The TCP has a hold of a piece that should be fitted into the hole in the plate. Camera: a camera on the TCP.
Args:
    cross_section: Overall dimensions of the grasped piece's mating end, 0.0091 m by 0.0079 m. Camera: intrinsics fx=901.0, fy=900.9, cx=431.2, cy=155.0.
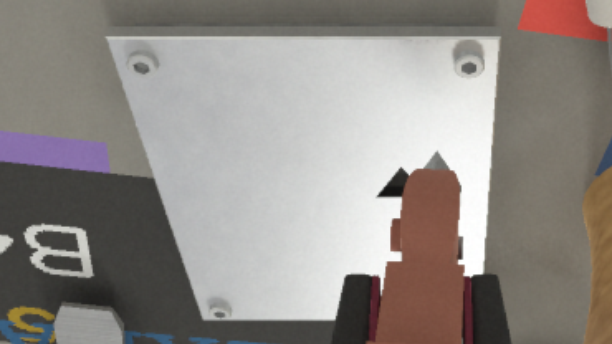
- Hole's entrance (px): (402, 187)
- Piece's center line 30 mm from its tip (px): (425, 292)
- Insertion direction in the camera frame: [0.00, -0.74, 0.68]
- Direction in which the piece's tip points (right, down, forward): [0.06, -0.61, 0.79]
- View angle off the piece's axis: 39°
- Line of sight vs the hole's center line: 49°
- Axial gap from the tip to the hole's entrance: 12.8 mm
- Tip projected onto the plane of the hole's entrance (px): (436, 121)
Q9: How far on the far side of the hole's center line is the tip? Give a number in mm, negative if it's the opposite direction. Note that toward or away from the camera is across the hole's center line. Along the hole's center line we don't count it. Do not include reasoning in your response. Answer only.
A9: -19.4
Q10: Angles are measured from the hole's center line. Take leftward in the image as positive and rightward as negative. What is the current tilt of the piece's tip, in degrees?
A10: -4°
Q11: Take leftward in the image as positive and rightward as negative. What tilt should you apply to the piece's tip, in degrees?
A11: 4°
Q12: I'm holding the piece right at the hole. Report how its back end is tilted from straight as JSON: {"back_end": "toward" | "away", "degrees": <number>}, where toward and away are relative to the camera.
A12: {"back_end": "toward", "degrees": 10}
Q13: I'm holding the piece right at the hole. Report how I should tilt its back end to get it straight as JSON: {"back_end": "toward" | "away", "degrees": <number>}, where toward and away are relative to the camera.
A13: {"back_end": "away", "degrees": 10}
